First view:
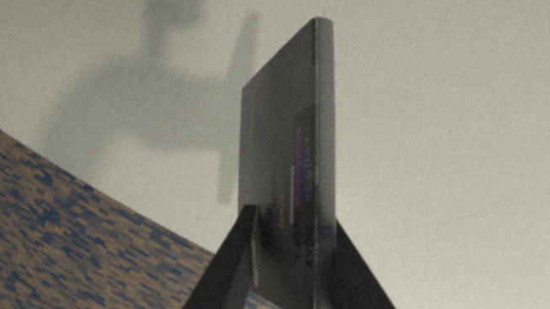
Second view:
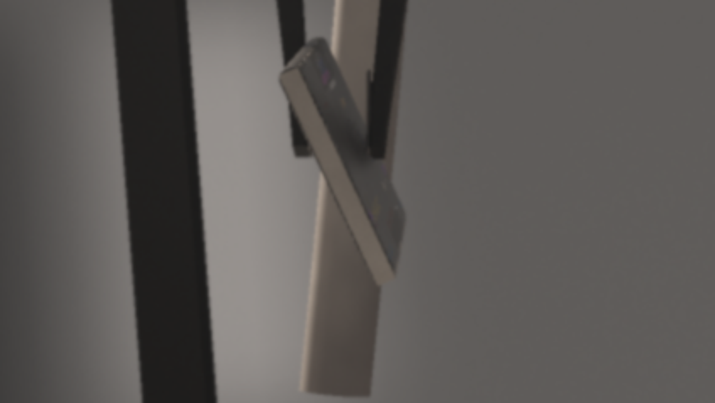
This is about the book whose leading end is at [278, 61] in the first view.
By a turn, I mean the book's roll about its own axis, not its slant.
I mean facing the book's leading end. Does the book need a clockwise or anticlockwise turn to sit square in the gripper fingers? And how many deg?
Clockwise, 24°
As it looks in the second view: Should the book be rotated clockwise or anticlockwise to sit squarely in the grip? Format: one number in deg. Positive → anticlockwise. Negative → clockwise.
-24
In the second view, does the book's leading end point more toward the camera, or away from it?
Toward
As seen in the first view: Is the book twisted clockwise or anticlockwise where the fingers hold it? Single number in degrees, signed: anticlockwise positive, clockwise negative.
-24
